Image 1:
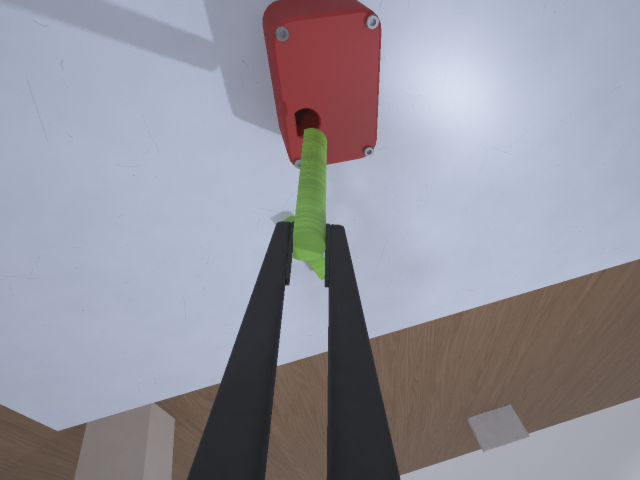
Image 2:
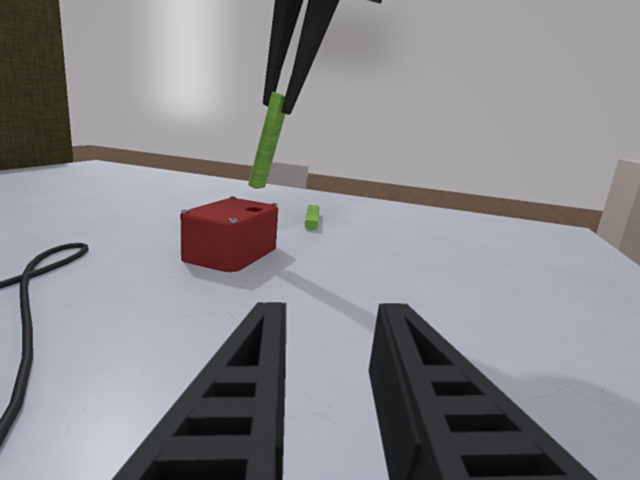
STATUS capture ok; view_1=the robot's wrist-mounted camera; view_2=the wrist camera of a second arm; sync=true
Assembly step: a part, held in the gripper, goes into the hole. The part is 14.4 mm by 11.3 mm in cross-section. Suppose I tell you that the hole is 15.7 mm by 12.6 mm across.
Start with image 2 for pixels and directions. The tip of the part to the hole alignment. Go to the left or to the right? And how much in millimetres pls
1 mm left
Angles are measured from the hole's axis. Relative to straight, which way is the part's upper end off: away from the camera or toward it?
Its upper end is off toward the camera.
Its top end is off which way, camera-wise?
Toward the camera.
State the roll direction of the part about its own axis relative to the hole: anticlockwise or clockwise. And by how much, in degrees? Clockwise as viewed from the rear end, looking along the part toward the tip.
8° clockwise
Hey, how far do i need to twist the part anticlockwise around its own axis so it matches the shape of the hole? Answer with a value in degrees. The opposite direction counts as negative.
8
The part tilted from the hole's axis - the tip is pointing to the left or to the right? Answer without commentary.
Left
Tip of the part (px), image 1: (312, 141)
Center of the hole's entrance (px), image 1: (305, 123)
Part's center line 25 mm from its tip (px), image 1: (310, 170)
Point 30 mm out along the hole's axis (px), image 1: (317, 152)
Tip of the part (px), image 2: (256, 186)
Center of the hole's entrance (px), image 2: (255, 209)
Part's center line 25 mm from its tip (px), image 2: (264, 156)
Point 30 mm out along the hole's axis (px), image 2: (256, 172)
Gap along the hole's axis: 19 mm
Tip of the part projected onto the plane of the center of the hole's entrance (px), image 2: (255, 209)
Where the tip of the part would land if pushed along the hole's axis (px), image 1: (304, 124)
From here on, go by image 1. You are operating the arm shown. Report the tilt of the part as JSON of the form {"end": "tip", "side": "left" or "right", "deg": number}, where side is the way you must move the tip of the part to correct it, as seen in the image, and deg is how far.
{"end": "tip", "side": "left", "deg": 13}
